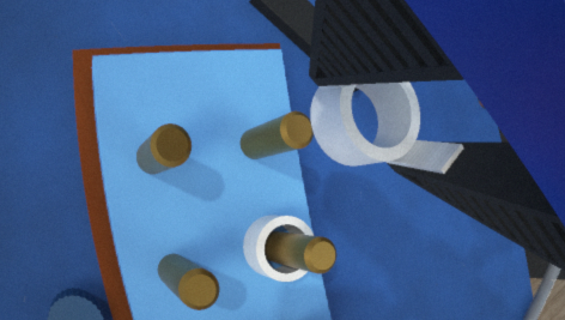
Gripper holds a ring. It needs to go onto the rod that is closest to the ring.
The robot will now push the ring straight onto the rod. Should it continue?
Yes. It's lined up and straight, so slide it straight on.

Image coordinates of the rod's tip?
(299, 129)

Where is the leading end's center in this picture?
(350, 119)

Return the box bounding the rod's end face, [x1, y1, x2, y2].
[286, 114, 312, 143]

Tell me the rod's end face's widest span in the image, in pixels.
29 px

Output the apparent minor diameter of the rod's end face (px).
25 px

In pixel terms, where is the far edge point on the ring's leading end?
(384, 108)

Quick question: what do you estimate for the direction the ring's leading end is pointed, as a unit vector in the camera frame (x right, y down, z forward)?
[-0.61, 0.18, 0.77]

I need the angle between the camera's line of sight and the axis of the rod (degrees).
29 degrees

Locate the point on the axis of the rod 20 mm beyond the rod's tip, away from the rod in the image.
(323, 121)

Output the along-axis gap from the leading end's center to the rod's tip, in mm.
36.1 mm

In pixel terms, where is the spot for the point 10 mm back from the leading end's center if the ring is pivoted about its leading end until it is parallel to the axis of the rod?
(367, 114)

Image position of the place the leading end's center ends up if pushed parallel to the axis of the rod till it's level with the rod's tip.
(302, 133)
